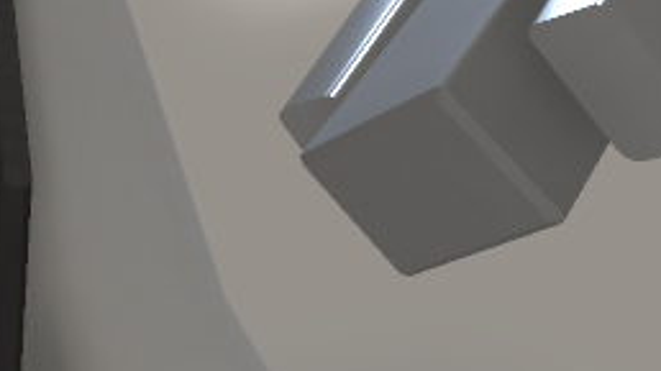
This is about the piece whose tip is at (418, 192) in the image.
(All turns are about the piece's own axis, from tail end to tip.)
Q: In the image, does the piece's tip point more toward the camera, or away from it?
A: toward

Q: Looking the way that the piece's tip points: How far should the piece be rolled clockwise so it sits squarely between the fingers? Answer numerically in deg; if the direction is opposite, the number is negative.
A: -8

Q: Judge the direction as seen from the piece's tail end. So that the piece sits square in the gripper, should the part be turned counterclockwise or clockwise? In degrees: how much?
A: counterclockwise, 8 deg

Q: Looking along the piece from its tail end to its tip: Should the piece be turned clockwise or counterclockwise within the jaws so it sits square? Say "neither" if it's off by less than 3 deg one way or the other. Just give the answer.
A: counterclockwise

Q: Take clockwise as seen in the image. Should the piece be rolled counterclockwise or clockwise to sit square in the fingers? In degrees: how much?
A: clockwise, 8 deg
